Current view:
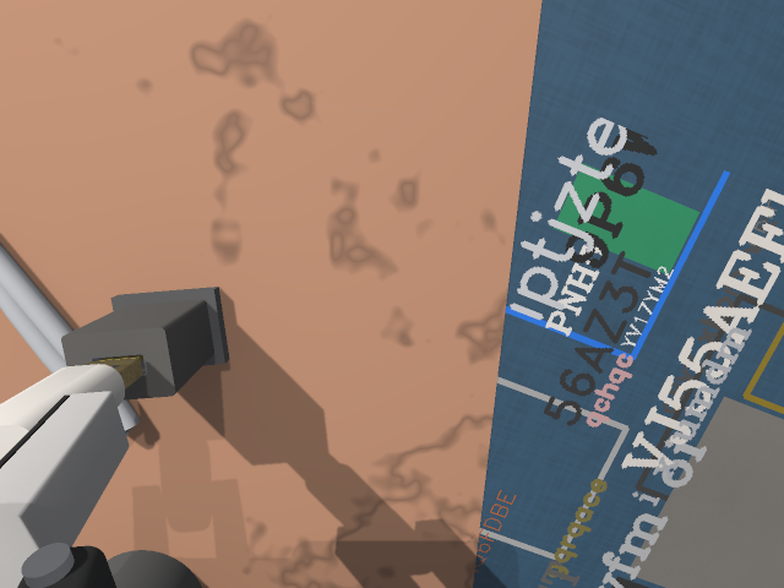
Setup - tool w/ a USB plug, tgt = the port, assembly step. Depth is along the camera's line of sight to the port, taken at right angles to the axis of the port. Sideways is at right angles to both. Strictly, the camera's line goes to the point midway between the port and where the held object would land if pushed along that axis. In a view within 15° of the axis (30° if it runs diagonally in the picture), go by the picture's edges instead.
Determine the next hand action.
It's lined up and straight, so slide it straight in.
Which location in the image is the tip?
[116, 368]
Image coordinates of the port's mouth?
[118, 366]
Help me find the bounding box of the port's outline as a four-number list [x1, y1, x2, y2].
[91, 354, 146, 377]
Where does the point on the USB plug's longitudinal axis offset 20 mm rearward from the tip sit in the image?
[68, 402]
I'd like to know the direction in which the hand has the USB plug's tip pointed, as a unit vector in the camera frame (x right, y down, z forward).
[-0.01, -0.21, 0.98]
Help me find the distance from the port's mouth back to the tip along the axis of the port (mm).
1
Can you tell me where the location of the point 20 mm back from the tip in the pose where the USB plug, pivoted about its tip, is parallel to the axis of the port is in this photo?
[68, 401]
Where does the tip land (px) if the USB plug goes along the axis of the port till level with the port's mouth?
[119, 366]
